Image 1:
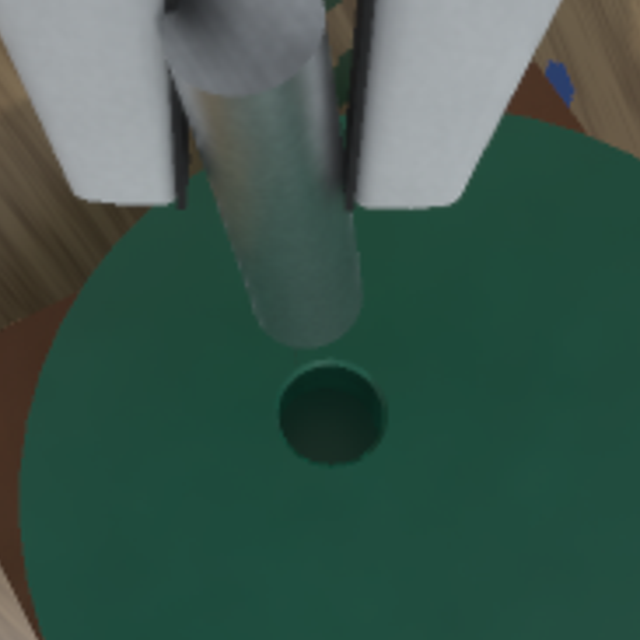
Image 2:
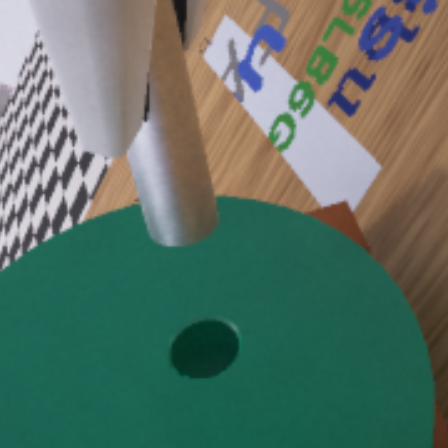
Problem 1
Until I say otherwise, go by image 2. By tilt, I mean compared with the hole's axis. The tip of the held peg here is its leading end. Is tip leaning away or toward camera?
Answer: toward
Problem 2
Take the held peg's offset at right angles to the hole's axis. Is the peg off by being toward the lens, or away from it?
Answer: Away from the lens, 2 mm.
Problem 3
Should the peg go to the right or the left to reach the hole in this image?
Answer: The left
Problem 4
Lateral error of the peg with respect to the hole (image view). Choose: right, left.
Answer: Right
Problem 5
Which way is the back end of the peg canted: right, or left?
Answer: It's canted right.
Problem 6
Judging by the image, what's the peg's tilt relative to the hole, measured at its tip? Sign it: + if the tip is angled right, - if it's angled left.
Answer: -6°
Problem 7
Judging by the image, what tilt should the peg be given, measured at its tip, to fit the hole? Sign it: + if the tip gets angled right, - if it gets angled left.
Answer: 6°
